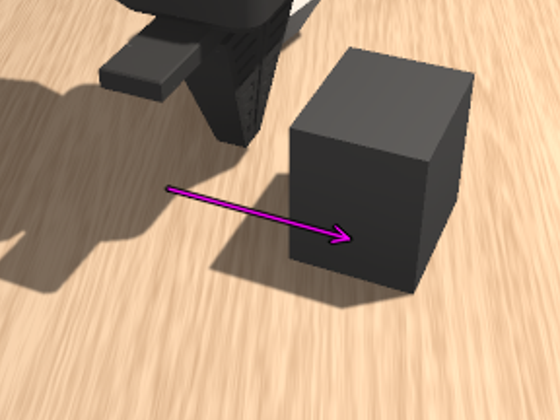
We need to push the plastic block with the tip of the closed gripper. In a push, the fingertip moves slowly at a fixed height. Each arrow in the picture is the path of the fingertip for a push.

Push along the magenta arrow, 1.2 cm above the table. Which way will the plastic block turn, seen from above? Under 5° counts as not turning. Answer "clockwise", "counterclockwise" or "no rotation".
counterclockwise
